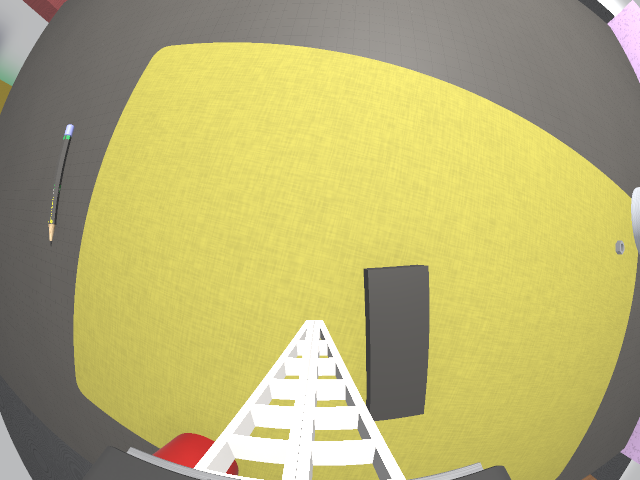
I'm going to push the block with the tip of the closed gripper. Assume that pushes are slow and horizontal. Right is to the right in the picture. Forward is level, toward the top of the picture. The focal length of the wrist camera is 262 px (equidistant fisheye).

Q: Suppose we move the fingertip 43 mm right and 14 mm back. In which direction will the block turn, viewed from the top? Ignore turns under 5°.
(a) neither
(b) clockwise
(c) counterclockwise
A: a

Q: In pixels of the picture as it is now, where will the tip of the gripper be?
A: (388, 345)

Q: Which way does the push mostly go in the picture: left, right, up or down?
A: right

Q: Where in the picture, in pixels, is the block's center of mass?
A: (396, 345)

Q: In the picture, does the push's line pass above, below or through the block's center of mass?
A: Through it
